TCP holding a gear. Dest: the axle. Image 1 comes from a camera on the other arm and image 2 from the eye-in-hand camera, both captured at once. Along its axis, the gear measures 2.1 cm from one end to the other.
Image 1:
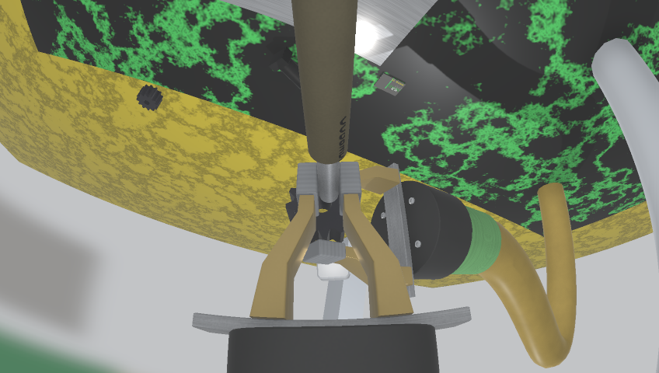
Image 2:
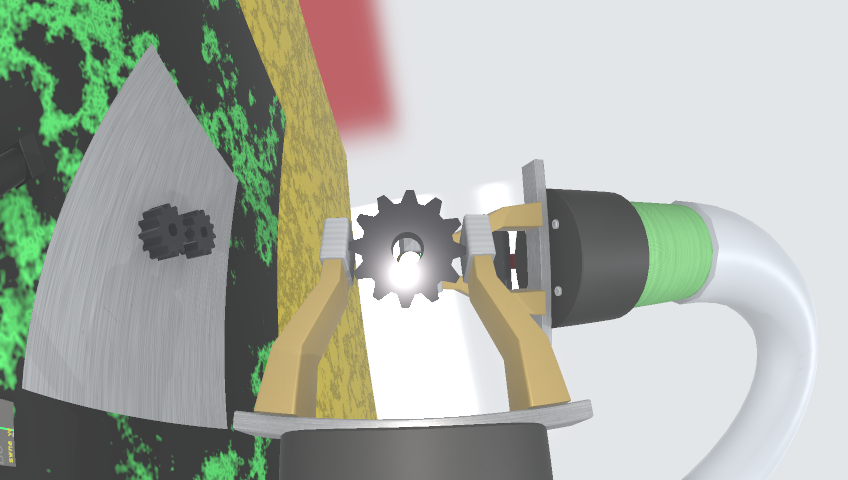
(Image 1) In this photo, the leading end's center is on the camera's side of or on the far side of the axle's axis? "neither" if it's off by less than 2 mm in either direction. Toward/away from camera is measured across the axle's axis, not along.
neither
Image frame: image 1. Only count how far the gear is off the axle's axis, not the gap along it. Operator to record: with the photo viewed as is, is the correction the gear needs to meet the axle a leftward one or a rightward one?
Rightward
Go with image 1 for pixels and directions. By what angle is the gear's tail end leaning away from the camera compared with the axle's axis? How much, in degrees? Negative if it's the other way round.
-1
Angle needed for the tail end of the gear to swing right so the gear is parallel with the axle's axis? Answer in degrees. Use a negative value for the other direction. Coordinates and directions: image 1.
1
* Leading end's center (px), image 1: (321, 203)
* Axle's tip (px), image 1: (328, 194)
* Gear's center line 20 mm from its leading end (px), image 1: (322, 216)
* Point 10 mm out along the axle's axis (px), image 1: (329, 202)
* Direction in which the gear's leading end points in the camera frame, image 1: [0.01, -0.48, -0.88]
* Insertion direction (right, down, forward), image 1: [-0.01, -0.47, -0.88]
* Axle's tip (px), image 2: (410, 262)
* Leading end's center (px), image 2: (407, 251)
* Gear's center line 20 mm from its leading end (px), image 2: (407, 248)
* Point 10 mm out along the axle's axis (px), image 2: (410, 262)
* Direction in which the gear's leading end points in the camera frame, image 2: [-0.05, 0.09, 0.99]
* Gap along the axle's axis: 14.5 mm
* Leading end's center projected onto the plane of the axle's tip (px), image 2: (407, 253)
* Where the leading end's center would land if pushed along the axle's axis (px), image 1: (320, 192)
